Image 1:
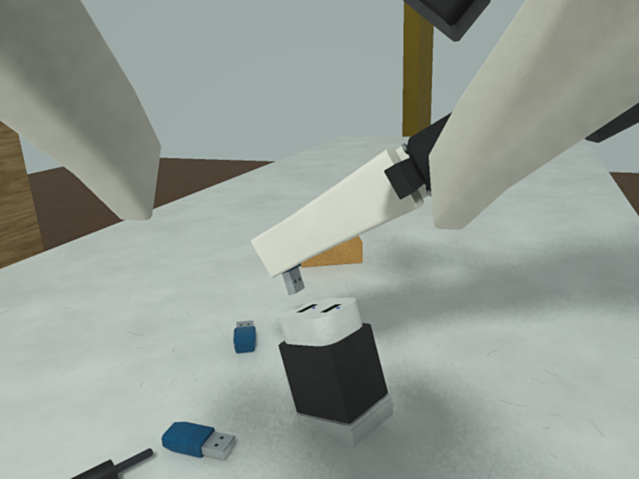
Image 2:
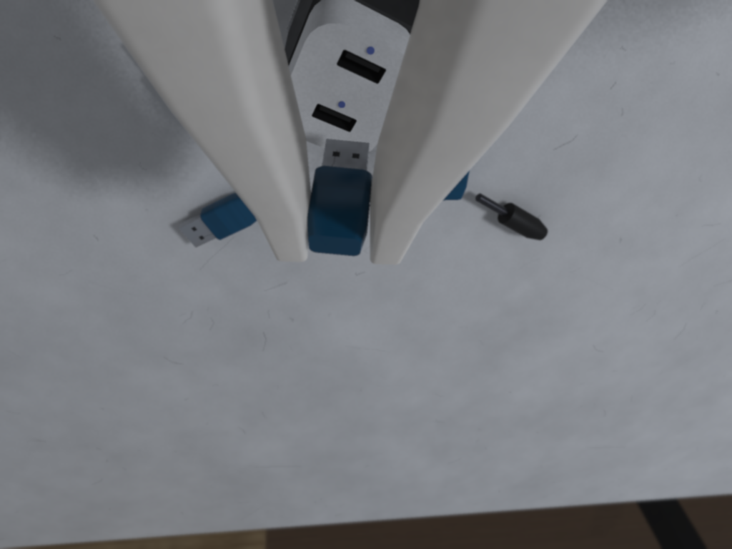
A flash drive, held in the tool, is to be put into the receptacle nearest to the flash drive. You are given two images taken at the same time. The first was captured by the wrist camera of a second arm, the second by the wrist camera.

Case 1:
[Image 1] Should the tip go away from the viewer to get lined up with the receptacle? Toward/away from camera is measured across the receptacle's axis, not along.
Yes

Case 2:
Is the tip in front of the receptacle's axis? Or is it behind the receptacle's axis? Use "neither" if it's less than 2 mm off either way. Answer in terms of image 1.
In front

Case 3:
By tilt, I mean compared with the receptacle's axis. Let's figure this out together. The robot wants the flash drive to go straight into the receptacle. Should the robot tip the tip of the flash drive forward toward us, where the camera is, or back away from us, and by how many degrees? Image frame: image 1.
Back away from us, 4 degrees.

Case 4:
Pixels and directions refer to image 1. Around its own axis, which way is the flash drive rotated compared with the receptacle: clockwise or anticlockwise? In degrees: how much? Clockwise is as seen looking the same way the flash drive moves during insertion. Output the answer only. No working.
Anticlockwise, 23 deg

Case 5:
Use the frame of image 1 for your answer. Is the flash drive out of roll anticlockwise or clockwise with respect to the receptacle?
Anticlockwise

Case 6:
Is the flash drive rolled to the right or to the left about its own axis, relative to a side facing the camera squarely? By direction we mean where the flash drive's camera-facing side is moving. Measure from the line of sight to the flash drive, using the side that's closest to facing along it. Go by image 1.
Left

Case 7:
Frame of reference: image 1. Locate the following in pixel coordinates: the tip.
(297, 291)

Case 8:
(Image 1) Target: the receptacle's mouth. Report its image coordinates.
(306, 308)

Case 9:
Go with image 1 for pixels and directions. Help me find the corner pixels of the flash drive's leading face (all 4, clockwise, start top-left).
(288, 295), (298, 289), (305, 288), (296, 293)

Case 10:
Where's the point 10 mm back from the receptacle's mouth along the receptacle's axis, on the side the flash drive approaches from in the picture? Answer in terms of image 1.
(302, 290)

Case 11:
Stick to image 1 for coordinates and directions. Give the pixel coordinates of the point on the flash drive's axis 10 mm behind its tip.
(291, 273)

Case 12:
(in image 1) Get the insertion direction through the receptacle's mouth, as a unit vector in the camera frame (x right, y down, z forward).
[0.25, 0.96, 0.11]

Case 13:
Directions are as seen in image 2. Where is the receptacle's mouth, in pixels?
(334, 118)

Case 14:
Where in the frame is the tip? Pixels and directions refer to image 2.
(347, 146)

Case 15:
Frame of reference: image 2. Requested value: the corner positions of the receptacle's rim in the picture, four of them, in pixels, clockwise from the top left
(317, 103), (357, 120), (350, 132), (311, 116)

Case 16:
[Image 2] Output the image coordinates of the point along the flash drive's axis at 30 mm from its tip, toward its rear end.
(336, 232)

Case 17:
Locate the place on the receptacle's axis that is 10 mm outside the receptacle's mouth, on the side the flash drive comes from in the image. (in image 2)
(332, 140)

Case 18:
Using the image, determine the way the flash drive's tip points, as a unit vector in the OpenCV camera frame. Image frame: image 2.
[0.07, -0.85, 0.53]

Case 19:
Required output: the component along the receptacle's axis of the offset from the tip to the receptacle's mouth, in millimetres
10.8 mm

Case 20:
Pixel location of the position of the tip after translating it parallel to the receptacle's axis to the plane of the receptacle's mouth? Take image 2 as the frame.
(349, 121)

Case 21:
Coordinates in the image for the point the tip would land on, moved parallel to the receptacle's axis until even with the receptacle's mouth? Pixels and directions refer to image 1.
(302, 311)
